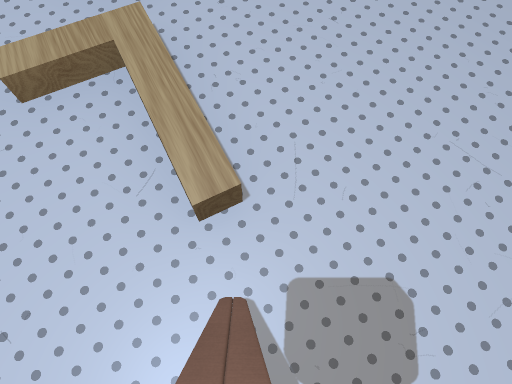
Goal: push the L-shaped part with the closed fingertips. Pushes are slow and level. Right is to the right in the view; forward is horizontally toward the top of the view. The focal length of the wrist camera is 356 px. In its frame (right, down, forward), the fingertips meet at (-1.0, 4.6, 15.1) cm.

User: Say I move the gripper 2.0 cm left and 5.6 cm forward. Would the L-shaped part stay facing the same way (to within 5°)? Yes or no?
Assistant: Yes
